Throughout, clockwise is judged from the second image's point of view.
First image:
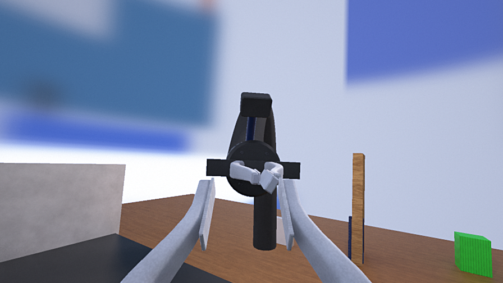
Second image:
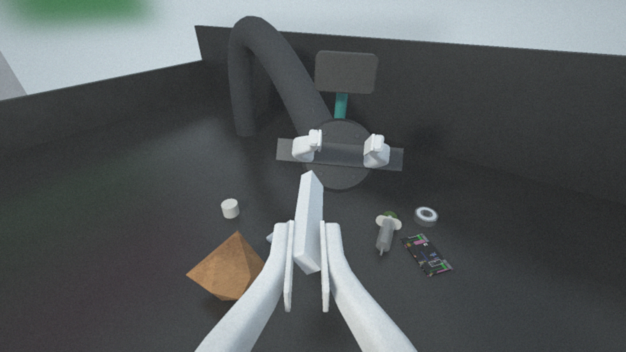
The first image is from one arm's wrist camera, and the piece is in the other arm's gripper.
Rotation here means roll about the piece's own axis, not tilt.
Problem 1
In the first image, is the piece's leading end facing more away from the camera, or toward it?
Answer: toward

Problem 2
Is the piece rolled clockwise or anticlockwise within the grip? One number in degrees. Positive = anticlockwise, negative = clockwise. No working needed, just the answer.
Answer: 32
